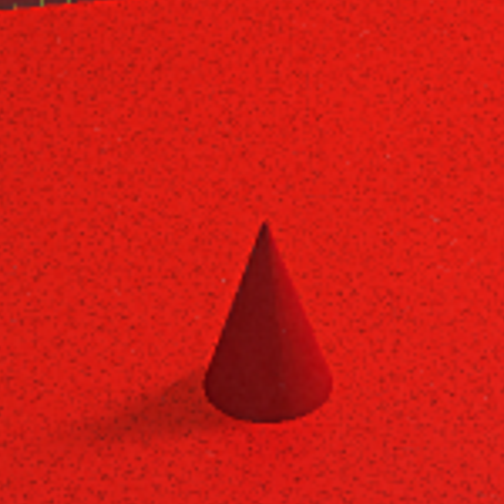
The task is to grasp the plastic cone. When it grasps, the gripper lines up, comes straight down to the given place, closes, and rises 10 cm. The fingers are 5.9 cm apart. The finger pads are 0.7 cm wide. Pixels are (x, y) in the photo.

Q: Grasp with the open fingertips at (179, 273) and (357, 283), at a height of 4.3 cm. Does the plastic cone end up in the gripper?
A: Yes
